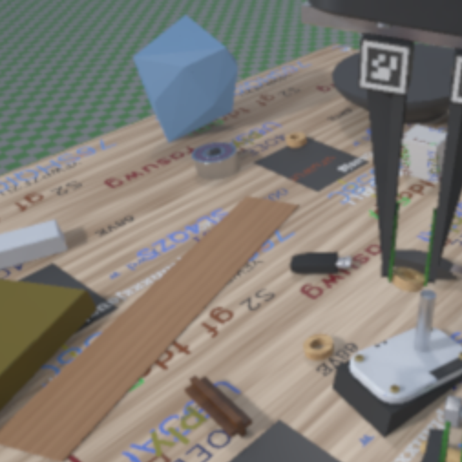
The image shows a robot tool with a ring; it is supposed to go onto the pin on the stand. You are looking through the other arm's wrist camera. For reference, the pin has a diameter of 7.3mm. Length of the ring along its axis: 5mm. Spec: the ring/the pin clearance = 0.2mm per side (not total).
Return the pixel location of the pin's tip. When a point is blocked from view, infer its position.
(428, 292)
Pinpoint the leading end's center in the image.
(406, 284)
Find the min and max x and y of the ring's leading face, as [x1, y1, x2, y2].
[391, 277, 422, 292]
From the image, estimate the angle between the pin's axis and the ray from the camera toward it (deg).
58°
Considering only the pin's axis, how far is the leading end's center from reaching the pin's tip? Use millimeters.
3.0 mm
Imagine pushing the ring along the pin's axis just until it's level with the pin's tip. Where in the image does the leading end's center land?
(406, 290)
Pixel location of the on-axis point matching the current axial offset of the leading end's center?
(429, 287)
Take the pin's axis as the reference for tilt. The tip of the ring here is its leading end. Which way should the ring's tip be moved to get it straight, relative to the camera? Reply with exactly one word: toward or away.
away
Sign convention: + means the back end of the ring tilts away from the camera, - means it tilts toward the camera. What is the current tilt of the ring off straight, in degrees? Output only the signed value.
+7
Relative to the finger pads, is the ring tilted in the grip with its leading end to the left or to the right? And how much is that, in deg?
Can't tell exactly from this view: somewhere between 26° left and 13° right. I'd look again from closer, or from another side.
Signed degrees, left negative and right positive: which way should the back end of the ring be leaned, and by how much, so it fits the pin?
-8°
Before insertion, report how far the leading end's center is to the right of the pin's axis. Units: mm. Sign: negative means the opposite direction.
-9.6
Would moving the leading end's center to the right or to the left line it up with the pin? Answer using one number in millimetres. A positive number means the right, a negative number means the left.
+9.6
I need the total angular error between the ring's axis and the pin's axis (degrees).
11°
